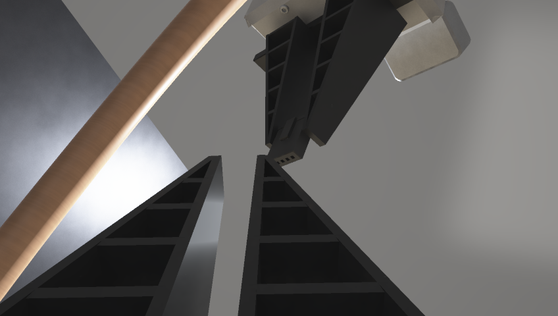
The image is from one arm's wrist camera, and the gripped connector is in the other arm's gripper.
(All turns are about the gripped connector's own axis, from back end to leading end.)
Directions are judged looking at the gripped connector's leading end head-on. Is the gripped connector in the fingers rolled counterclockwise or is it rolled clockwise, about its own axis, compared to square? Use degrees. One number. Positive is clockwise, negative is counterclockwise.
-2
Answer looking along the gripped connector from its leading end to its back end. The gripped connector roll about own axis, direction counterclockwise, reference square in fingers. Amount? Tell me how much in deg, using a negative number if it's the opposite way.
2
